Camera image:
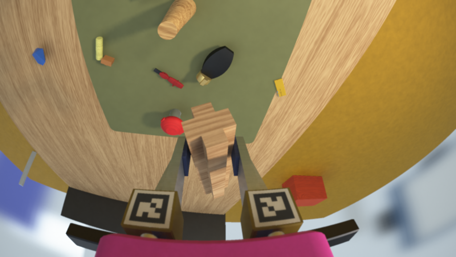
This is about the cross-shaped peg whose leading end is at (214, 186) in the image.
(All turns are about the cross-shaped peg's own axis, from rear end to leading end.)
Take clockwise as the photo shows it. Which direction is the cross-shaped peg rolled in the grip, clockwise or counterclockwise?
counterclockwise
